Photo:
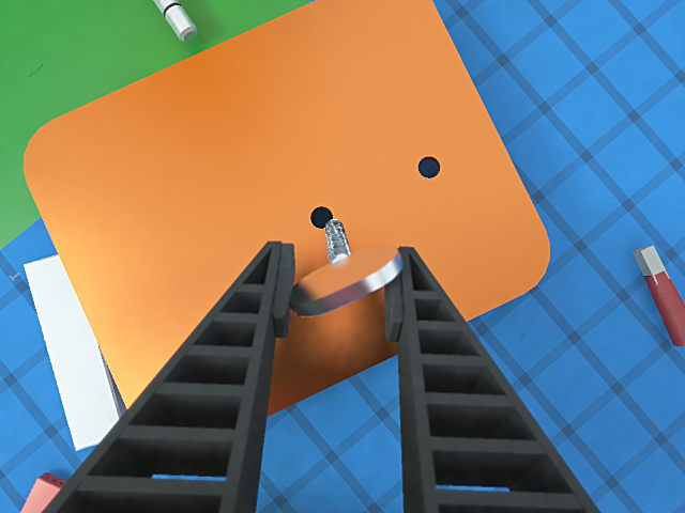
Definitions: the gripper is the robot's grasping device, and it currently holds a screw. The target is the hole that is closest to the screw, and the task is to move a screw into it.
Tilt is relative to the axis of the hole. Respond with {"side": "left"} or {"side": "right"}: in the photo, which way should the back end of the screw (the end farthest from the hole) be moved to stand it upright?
{"side": "left"}

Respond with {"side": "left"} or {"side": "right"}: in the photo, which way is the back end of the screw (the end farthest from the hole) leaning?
{"side": "right"}

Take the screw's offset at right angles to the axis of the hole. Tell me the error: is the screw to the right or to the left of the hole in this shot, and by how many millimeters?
To the right, 3.4 millimeters

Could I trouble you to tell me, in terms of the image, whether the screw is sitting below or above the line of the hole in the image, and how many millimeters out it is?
Below, 3.3 mm

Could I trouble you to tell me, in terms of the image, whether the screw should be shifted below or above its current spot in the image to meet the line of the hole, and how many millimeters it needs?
Above, 3.3 mm

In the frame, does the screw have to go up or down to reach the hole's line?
It has to go up in the frame.

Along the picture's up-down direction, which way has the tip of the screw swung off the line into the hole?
Upward
